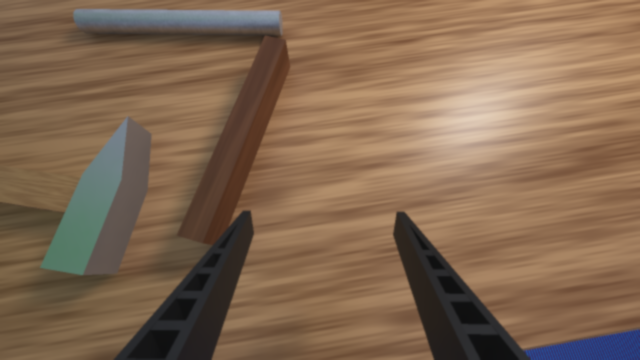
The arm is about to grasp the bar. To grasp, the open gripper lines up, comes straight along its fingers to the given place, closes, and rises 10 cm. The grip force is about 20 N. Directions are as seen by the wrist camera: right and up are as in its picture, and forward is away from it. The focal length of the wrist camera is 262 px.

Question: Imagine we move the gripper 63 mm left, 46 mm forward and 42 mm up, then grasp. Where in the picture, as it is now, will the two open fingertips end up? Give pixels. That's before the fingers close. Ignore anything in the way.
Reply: (176, 148) and (280, 149)

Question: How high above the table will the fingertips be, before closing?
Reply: 39 mm

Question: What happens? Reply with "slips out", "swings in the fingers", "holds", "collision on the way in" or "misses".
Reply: misses

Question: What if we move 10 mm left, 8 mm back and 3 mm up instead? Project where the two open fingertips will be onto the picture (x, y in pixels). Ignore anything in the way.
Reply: (227, 218) and (378, 219)

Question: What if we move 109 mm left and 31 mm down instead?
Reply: (31, 285) and (171, 286)

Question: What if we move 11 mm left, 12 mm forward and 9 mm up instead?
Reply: (238, 203) and (368, 203)

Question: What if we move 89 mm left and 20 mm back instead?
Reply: (27, 230) and (194, 231)

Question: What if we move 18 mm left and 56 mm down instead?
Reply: (216, 336) and (358, 338)

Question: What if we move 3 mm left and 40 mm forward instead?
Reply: (263, 212) and (372, 213)

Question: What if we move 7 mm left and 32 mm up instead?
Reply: (237, 157) and (379, 157)

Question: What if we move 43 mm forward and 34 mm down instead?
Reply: (269, 264) and (376, 265)
